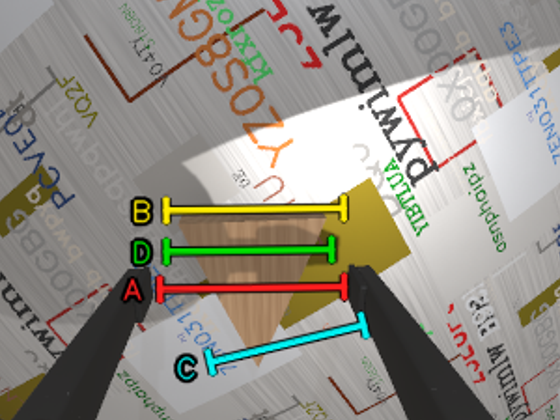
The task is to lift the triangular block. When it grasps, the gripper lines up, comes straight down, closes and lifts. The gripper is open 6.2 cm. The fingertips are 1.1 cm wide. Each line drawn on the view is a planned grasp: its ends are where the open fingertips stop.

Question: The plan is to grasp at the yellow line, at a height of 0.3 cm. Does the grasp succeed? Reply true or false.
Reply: true
